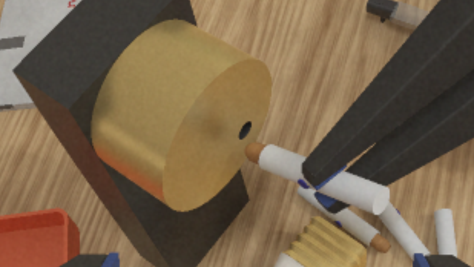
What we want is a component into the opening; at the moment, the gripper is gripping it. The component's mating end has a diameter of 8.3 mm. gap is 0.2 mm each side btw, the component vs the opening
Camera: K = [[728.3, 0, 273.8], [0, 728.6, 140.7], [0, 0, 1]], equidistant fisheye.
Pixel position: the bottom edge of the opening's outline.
(239, 139)
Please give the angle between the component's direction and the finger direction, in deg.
71
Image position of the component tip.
(248, 149)
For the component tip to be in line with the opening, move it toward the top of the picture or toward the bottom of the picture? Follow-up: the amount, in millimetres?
6.0 mm up
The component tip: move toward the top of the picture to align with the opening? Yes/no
Yes
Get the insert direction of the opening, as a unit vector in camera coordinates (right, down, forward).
[-0.80, -0.47, 0.37]
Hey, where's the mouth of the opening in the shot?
(245, 130)
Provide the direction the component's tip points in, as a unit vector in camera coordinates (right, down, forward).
[-0.74, -0.27, 0.62]
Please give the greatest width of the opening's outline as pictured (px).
21
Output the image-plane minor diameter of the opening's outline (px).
9
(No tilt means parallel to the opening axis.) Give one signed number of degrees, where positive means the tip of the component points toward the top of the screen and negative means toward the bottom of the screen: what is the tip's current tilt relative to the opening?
-8
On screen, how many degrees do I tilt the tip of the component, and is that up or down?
8°, up
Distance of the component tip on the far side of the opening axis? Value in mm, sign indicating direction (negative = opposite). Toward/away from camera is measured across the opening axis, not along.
-2.5
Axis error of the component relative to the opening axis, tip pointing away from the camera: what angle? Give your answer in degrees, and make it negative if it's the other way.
17
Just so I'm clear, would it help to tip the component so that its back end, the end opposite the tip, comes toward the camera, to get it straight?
No
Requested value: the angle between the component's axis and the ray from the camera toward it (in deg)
50
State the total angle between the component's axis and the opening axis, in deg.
19
